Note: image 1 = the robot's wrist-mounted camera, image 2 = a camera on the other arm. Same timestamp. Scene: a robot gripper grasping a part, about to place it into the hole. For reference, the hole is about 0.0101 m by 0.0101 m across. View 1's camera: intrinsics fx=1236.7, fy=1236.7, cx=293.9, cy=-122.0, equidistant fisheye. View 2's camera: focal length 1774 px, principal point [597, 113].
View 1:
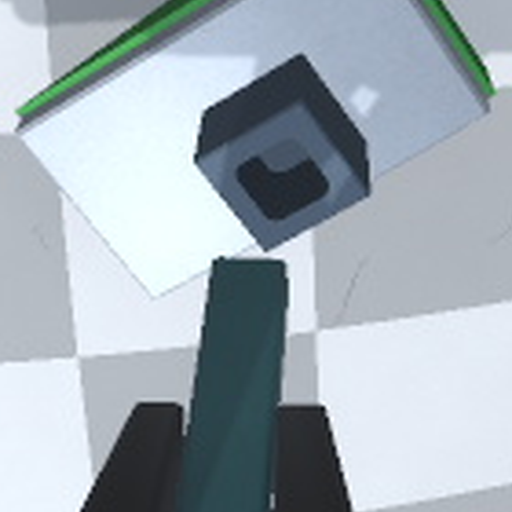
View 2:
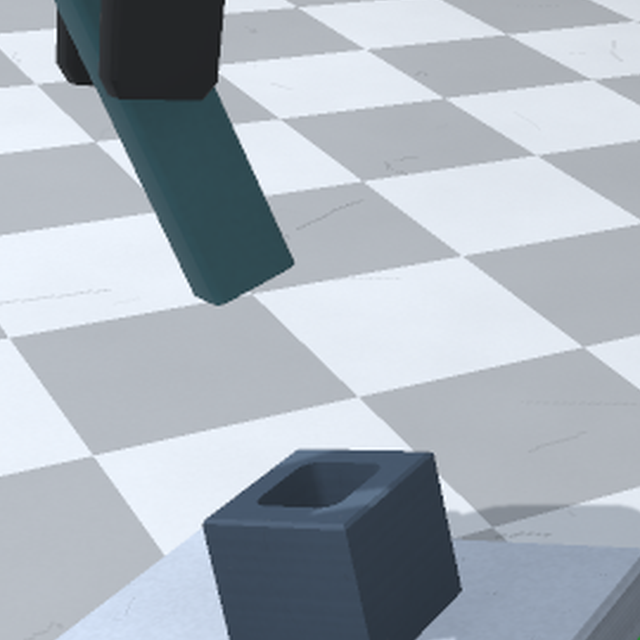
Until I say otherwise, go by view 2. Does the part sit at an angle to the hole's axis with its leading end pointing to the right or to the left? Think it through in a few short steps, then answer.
Leading end at [244, 279]
10 mm back along its center line: [202, 190]
If it were straight, that would be at [222, 183]
The difference has a component of 20.9 px to the left
At about 10.44 px/mm, that's 20.9 / 10.44 = 2.0 mm
Its rear end leans asin(2.0 / 10) = 12° that way, so its leading end points to the right
Answer: Right
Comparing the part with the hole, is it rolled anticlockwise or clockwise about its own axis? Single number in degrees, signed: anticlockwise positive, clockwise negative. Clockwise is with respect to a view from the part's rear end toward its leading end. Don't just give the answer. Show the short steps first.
Across its leading end, its midline runs from [204, 300] to [282, 258]
Matched to the hole, that would run from [219, 300] to [268, 258]
So it's rolled about 34° clockwise
Answer: -34
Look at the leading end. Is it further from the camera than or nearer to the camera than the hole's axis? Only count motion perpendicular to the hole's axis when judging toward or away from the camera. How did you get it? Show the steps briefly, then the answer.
View 2: leading end at [244, 279], hole at [319, 484]
View 1: leading end at [250, 284], hole at [282, 180]
Let g be the gap along the axis, d the offset away from view 2's camera, and s the offset to the right in view 2
s ≈ -2.8 mm
In view 2 it looks 21.3 mm out along the axis: 0.93 g + 0.37 d = 21.3
In view 1 it looks -3.2 mm across the axis (right is positive): -0.97 d + 0.26 s = -3.2
Solving: g = 21.9 mm, d = 2.5 mm
Answer: Further
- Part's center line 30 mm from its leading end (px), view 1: [226, 491]
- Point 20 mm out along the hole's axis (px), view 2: [278, 297]
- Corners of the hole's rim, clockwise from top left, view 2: [249, 505], [306, 461], [387, 463], [333, 508]
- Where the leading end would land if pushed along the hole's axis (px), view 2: [290, 482]
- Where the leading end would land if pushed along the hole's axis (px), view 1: [258, 192]
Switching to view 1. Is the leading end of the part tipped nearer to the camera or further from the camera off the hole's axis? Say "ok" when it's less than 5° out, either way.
Nearer
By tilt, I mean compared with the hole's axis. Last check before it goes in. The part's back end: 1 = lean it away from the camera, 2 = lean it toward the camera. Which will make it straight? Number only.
2
